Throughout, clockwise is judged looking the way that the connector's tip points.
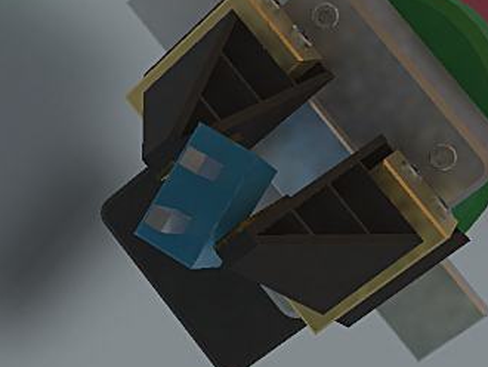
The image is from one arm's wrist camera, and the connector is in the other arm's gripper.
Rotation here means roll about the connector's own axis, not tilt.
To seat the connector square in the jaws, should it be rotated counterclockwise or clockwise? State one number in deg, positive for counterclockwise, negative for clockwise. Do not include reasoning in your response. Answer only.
20
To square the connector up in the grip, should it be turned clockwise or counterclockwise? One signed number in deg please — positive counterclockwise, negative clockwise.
20
